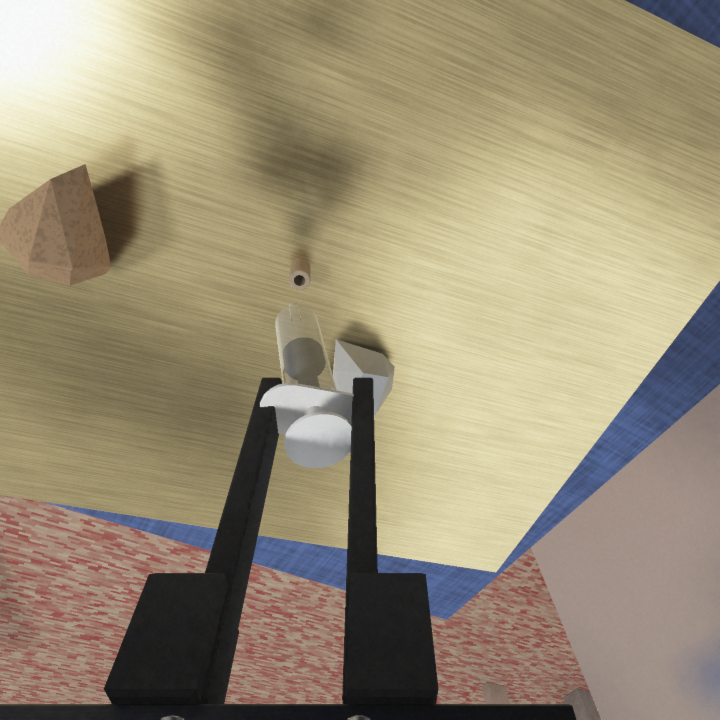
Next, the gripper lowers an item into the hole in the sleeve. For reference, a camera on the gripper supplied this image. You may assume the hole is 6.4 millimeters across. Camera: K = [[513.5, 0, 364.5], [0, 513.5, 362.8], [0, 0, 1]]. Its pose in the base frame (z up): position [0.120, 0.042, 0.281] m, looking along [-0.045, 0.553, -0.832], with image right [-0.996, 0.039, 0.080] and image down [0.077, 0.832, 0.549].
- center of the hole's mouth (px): (299, 280)
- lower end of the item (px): (293, 305)
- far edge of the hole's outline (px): (299, 285)
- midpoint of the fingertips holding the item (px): (318, 391)
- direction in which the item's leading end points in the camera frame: [-0.20, -0.54, 0.82]
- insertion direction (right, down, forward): [-0.08, -0.55, 0.83]
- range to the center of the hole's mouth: 28.9 cm
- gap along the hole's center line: 30.0 mm
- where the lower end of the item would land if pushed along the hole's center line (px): (295, 280)
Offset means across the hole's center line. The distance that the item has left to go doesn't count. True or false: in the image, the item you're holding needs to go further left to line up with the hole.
False
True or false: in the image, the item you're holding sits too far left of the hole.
True
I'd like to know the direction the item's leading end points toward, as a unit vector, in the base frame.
[0.12, -0.01, -0.99]
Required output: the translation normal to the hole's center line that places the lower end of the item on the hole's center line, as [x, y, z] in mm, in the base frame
[-2.5, 0.0, 0.0]
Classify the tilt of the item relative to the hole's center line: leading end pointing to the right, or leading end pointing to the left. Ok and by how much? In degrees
7.1° left
